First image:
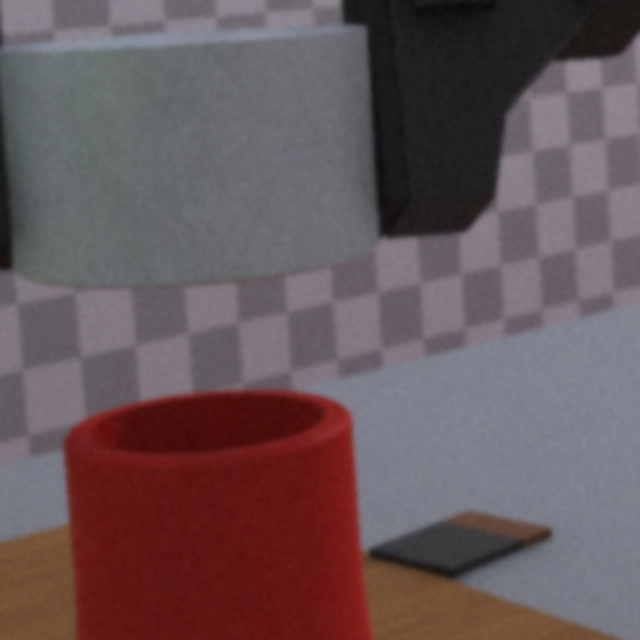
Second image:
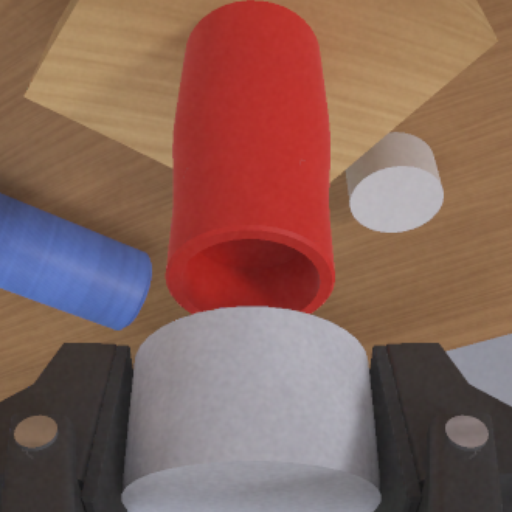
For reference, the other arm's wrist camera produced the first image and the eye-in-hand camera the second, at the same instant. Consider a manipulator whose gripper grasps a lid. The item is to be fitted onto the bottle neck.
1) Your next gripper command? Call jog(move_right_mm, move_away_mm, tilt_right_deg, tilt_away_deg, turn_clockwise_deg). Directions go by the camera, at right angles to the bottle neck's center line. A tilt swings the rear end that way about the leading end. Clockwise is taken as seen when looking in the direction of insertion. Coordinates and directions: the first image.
jog(-0.2, 0.0, 0, 0, 0)
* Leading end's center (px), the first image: (198, 256)
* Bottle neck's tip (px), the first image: (208, 422)
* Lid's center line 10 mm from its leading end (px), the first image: (190, 136)
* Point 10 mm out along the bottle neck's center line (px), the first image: (199, 304)
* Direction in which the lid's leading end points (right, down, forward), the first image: [0.06, 0.99, 0.09]
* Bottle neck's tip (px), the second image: (250, 284)
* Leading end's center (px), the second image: (251, 371)
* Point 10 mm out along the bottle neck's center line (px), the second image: (249, 345)
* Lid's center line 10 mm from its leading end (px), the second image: (251, 443)
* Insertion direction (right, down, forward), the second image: [0.01, -0.82, 0.57]
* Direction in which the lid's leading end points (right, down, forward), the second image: [0.00, -0.82, 0.57]
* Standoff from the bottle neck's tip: 14 mm
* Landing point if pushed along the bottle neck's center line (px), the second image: (252, 284)
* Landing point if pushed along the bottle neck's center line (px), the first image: (211, 422)
